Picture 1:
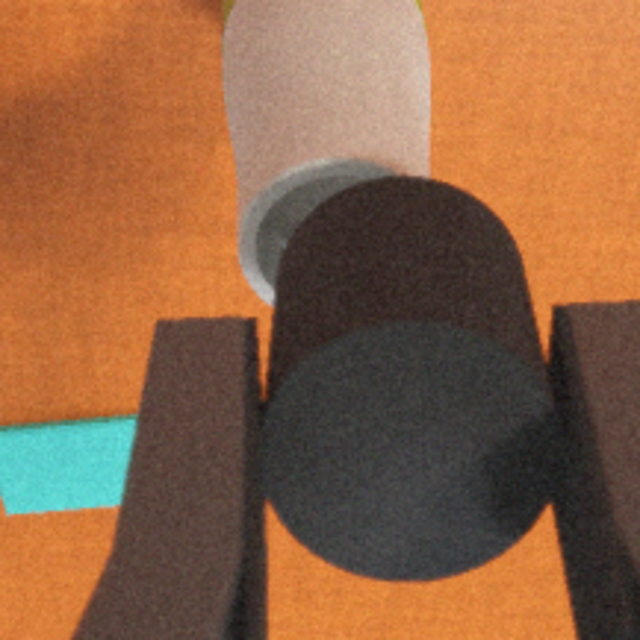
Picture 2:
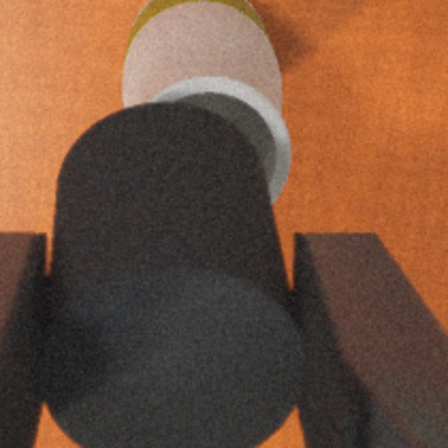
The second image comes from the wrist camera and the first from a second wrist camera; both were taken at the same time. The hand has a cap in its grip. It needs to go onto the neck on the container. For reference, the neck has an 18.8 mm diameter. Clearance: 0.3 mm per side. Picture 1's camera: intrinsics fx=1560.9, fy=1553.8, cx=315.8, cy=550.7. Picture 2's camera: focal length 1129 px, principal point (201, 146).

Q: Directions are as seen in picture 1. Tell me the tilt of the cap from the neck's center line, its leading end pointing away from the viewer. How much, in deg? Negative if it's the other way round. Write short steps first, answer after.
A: Leading end at (400, 294)
20 mm back along its center line: (406, 402)
If it were straight, that would be at (417, 445)
The difference has a component of 40.4 px toward the viewer
At about 9.51 px/mm, that's 40.4 / 9.51 = 4.2 mm
Its rear end leans asin(4.2 / 20) = 12° that way, so its leading end points away from the viewer
Answer: 12
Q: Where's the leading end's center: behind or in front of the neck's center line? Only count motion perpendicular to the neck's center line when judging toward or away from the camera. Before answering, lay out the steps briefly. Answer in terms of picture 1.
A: Picture 1: leading end at (400, 294), neck at (337, 247)
Picture 2: leading end at (162, 194), neck at (208, 157)
Let g be the gap along the axis, d the offset away from picture 1's camera, and s the offset to the right in picture 1
s ≈ 5.3 mm
In picture 1 it looks 4.5 mm out along the axis: 0.57 g + 0.82 d - 0.03 s = 4.5
In picture 2 it looks 3.3 mm out along the axis: 0.31 g - 0.95 d - 0.04 s = 3.3
Solving: g = 9.2 mm, d = -0.7 mm
Answer: In front
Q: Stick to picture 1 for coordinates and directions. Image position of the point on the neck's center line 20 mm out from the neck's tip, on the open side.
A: (347, 385)
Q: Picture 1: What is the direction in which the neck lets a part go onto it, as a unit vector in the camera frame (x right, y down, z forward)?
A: [-0.03, -0.72, 0.70]
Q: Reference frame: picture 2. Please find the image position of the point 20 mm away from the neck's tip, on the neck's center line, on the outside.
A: (215, 222)
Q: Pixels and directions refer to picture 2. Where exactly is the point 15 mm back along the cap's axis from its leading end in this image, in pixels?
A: (167, 278)
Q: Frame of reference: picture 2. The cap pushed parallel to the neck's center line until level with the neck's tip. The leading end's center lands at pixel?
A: (162, 166)
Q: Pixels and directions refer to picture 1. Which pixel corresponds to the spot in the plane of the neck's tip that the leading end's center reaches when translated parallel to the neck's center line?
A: (393, 235)
